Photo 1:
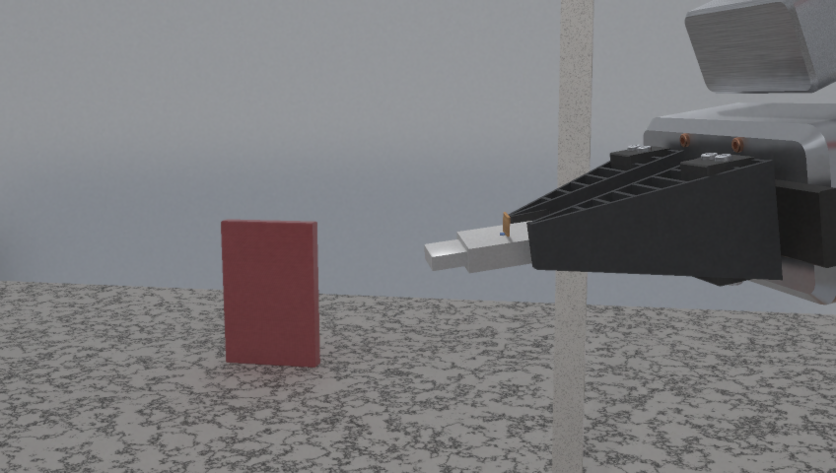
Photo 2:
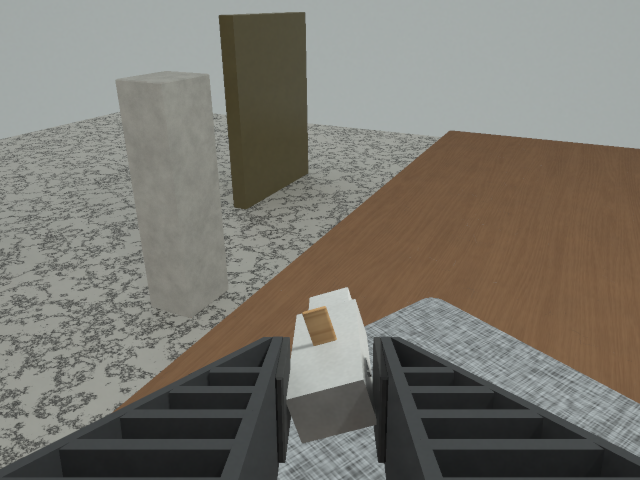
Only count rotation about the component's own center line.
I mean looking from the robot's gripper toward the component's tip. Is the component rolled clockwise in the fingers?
No

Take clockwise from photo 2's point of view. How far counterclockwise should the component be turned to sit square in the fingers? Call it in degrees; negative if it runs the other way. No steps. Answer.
-16.9
